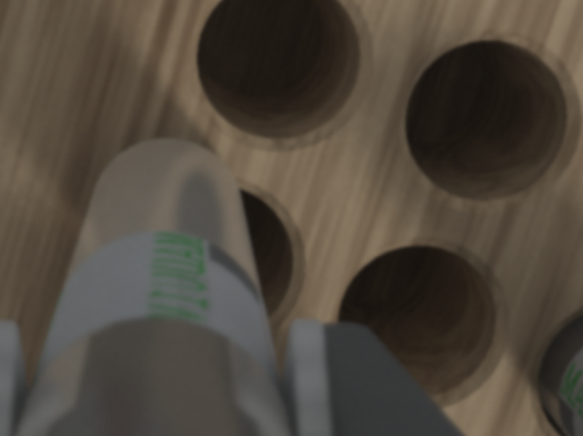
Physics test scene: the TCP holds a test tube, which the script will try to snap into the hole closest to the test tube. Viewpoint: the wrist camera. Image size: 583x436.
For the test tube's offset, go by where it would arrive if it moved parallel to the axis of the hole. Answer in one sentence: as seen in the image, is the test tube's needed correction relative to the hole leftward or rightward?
Its needed correction is rightward.
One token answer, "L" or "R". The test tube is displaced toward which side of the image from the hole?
L
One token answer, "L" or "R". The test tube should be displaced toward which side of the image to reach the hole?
R
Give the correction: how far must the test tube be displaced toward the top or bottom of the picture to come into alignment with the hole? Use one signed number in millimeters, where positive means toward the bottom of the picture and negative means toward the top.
+6.2 mm
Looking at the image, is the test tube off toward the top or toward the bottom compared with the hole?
It's off toward the top of the image.
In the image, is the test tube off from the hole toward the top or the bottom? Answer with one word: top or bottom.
top
